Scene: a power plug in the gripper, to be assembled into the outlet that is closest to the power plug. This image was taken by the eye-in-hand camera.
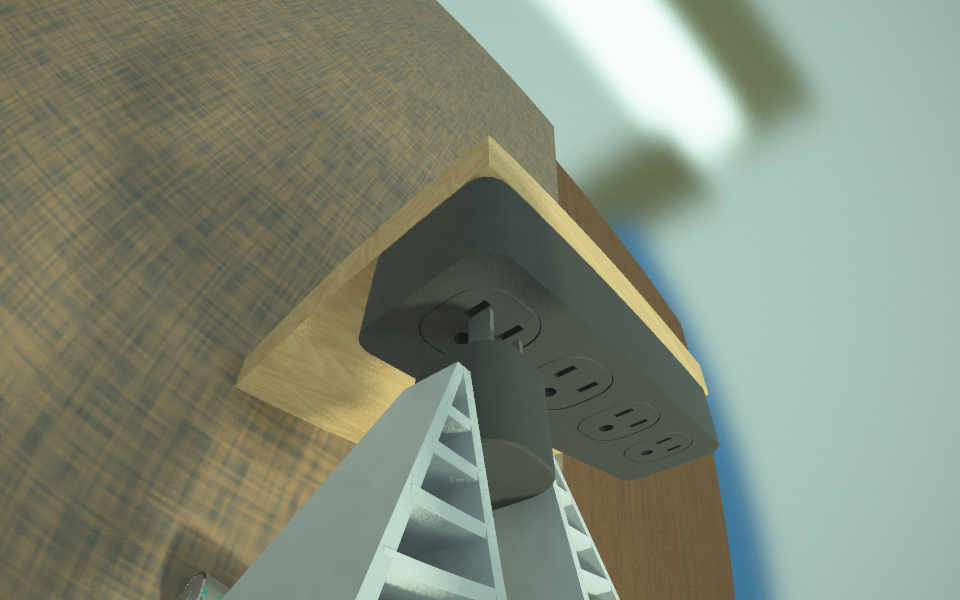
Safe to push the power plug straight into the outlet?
No. Swing the power plug's back end 10 degrees away from the viewer, pivoting on its leading end. Twist it 6 degrees anticlockwise, as seen from its back end. Then push it straight in.

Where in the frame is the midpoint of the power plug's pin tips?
(479, 339)

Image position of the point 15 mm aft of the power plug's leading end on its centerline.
(479, 383)

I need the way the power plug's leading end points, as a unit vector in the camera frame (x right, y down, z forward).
[0.00, -0.61, 0.79]

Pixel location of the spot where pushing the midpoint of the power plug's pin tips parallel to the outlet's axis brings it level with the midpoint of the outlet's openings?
(479, 329)
